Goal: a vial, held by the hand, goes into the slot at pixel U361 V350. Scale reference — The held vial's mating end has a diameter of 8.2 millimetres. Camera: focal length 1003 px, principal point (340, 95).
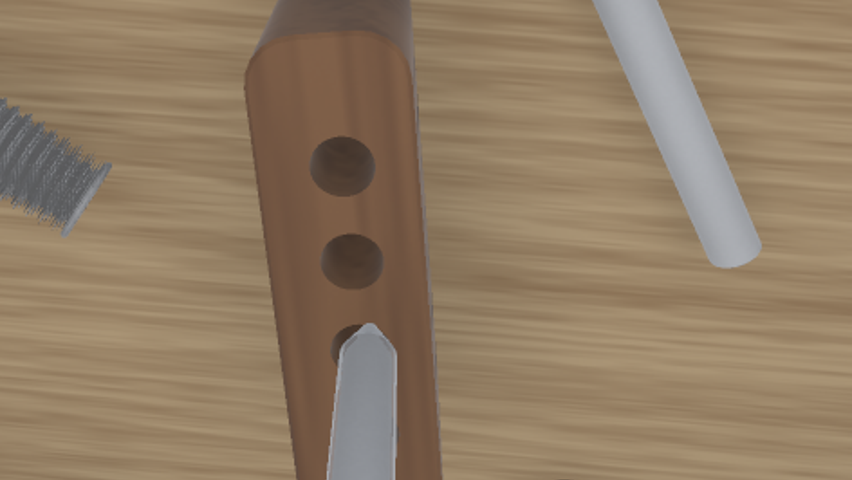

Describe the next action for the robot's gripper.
Move the vial 1 mm left and 6 mm farther from the camera. Then guide it straight in.

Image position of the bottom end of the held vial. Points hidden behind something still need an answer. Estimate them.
(369, 328)

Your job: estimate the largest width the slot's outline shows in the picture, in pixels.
62

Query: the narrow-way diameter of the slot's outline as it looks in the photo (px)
52

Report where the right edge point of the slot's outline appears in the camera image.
(391, 353)

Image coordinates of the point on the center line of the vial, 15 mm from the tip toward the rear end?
(366, 390)

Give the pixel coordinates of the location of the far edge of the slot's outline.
(359, 376)

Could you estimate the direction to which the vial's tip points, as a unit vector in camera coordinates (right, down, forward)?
[0.06, -0.34, 0.94]

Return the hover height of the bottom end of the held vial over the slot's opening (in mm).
2

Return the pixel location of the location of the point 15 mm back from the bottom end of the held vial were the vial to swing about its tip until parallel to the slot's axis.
(366, 390)
